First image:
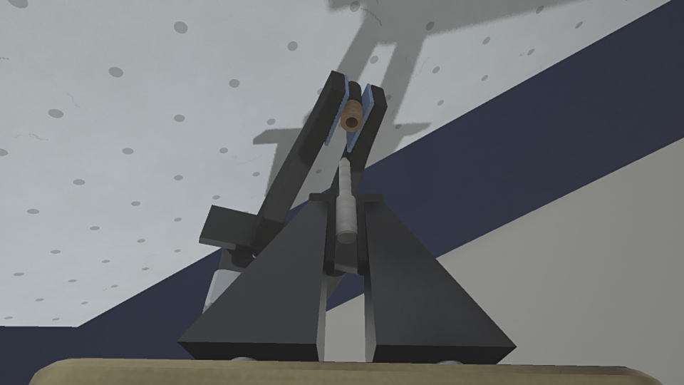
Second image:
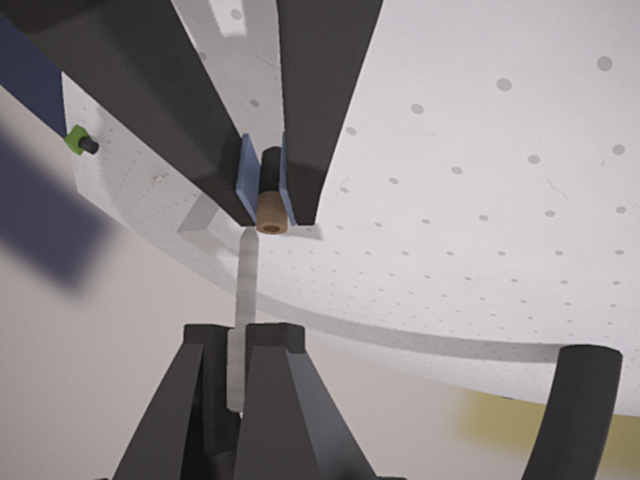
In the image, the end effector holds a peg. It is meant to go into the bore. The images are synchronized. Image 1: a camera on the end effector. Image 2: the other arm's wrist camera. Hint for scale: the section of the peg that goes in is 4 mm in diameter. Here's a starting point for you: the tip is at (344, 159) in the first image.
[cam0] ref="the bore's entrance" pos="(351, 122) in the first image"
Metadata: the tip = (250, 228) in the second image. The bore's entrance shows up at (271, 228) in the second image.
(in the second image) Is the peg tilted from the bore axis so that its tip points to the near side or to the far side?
near side
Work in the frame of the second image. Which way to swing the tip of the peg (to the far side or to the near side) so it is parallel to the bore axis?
far side
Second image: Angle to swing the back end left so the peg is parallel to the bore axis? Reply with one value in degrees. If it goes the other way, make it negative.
0
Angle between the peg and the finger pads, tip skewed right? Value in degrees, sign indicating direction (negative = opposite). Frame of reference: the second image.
+2
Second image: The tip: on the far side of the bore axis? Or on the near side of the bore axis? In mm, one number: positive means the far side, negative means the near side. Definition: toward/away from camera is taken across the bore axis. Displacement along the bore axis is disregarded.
-12
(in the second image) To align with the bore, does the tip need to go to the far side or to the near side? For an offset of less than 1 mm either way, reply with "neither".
far side
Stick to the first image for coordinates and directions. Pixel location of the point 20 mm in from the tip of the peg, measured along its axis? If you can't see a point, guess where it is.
(345, 197)
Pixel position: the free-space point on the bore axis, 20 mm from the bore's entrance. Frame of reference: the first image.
(352, 159)
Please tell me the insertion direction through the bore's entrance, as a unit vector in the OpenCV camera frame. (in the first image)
[0.01, -0.73, 0.68]
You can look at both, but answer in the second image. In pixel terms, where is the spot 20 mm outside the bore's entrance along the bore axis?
(268, 308)
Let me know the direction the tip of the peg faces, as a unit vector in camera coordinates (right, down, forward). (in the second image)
[0.00, -0.95, 0.31]
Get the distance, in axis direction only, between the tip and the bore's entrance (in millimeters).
5
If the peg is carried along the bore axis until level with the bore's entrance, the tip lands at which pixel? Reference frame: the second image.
(252, 205)
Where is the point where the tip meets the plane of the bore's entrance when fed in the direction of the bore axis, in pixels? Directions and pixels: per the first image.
(344, 150)
